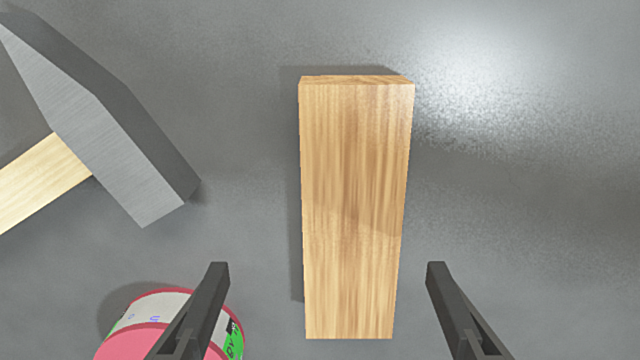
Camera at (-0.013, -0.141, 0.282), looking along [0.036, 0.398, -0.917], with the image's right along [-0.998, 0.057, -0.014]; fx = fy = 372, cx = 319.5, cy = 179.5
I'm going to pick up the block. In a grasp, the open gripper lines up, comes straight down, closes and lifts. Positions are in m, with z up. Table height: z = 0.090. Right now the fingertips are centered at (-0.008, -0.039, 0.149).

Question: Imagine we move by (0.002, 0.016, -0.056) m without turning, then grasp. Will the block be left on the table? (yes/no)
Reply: no

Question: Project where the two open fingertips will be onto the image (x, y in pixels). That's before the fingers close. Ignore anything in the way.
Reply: (252, 235) and (397, 235)

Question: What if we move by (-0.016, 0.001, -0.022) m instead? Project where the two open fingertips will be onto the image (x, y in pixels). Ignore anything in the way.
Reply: (271, 245) and (446, 244)

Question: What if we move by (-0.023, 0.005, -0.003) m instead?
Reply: (283, 276) and (476, 276)

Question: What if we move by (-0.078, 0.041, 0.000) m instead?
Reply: (405, 337) and (588, 337)
